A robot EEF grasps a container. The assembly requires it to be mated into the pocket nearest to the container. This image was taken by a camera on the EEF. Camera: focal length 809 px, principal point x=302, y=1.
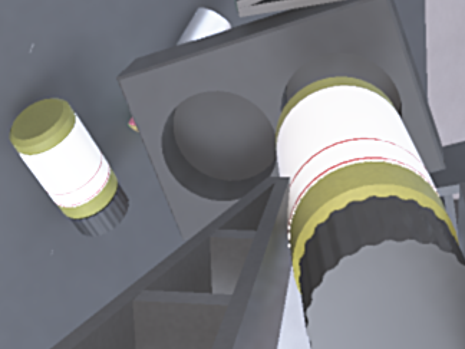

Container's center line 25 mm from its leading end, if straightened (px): x=328, y=184
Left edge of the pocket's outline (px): x=281, y=101
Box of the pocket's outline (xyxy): [280, 53, 401, 167]
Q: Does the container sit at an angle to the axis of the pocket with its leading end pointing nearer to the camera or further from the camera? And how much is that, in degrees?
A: Nearer, 1°
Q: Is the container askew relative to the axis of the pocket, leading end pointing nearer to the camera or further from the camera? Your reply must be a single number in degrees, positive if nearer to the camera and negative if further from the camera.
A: +1
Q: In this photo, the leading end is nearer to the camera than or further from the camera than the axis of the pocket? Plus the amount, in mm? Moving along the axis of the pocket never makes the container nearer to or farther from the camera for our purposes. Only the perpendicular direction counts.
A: Nearer, 2 mm
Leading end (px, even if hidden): x=336, y=131
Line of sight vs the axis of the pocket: 21°
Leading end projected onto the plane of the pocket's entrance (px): x=341, y=101
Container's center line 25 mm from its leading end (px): x=354, y=190
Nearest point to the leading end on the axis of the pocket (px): x=336, y=141
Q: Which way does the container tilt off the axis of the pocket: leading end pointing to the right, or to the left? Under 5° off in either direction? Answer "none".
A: Left
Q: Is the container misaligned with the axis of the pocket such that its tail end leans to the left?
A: No
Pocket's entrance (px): x=341, y=111
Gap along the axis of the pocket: 18 mm
